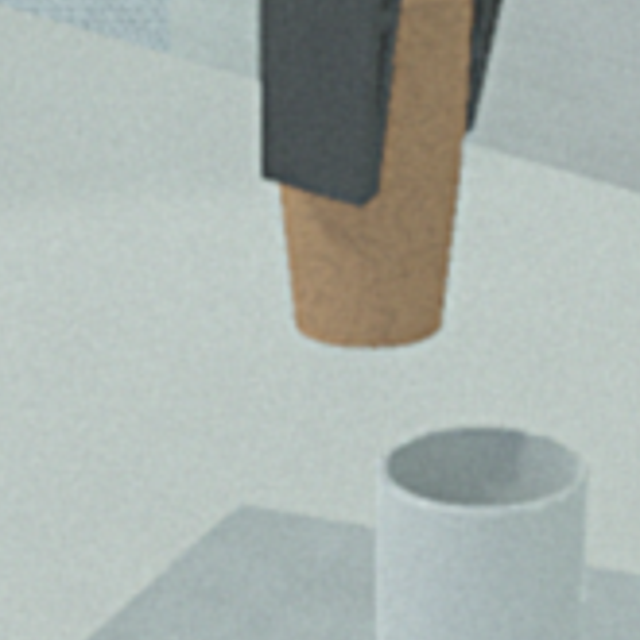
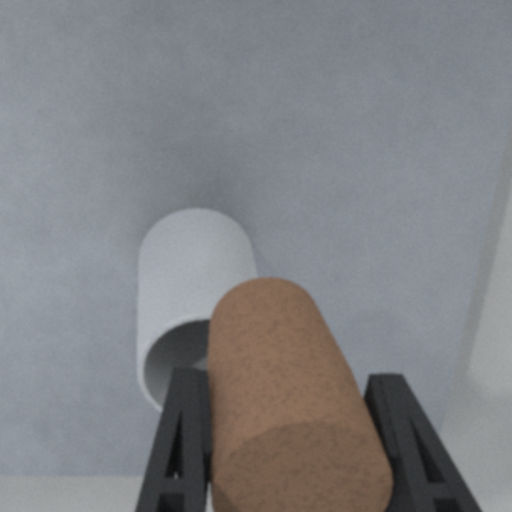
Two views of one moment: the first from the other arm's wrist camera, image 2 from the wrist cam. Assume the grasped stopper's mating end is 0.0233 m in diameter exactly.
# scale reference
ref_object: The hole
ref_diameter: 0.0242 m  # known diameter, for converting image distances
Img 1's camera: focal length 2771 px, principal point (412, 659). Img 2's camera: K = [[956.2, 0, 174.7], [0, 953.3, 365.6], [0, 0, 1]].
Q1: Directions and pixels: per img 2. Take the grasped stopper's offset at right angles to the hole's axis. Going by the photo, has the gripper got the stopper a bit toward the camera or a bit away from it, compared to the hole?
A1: A bit toward the camera, 17 mm.
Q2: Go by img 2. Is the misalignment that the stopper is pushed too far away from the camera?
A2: No
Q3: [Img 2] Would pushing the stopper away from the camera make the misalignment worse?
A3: No
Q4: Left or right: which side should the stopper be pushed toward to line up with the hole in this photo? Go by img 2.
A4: left
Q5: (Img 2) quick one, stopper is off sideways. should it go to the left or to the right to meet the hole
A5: to the left
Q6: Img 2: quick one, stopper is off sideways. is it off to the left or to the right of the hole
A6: to the right
